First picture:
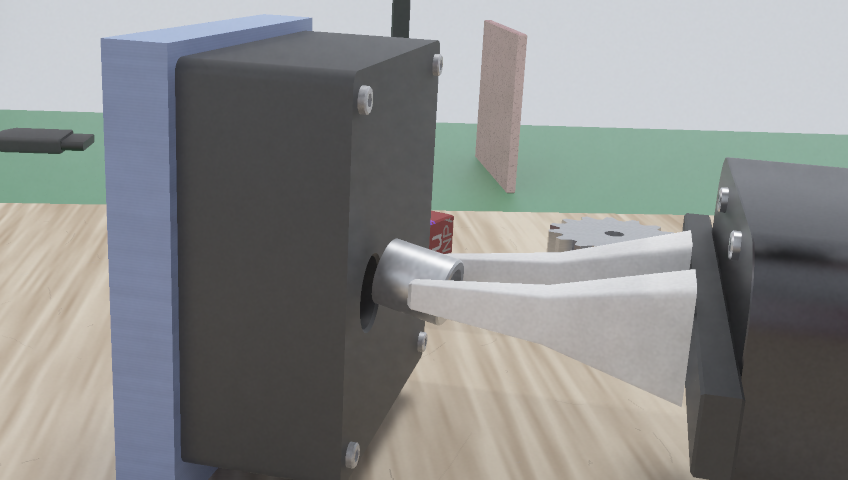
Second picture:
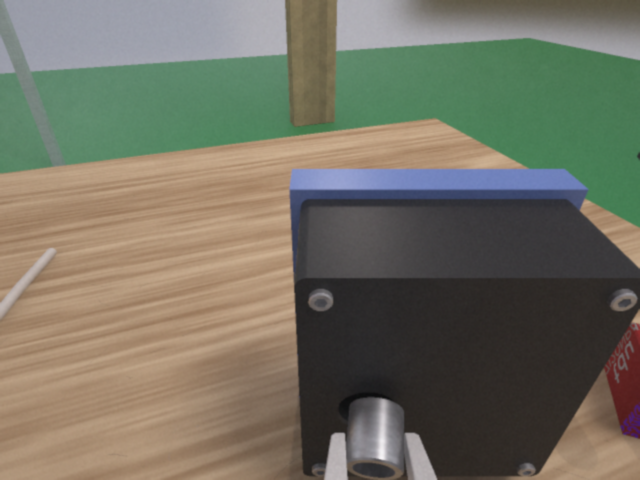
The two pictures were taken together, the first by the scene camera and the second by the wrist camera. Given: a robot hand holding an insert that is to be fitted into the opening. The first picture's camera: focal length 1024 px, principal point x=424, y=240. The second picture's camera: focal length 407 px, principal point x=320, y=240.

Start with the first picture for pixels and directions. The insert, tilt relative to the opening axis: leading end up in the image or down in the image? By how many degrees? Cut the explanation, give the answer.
up, 12°

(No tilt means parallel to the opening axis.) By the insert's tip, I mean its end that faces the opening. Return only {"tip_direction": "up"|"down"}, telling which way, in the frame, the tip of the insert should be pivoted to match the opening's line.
{"tip_direction": "down"}

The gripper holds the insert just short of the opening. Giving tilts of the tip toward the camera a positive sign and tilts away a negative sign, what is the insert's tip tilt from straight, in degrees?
-5°

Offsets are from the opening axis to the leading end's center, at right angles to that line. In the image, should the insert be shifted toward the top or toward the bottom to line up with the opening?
Toward the bottom

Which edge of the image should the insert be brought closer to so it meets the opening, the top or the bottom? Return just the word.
bottom

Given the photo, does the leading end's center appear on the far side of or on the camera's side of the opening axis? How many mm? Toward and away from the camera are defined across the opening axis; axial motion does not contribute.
far side, 1 mm
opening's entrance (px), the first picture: x=371, y=292
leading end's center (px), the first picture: x=386, y=271
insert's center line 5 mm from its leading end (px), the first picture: x=409, y=278
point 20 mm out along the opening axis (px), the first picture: x=469, y=305
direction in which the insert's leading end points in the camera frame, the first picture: [-0.91, -0.30, 0.28]
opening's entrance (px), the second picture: x=366, y=410
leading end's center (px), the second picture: x=376, y=410
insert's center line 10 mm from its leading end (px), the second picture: x=374, y=451
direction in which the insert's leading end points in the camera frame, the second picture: [0.14, -0.69, 0.71]
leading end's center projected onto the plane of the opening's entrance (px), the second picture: x=375, y=401
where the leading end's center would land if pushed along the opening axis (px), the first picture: x=374, y=269

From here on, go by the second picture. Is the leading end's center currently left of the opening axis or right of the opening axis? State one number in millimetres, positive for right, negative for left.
+3

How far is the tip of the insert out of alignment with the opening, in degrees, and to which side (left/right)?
10 degrees, right

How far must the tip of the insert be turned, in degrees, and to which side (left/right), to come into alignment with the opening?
10 degrees, left
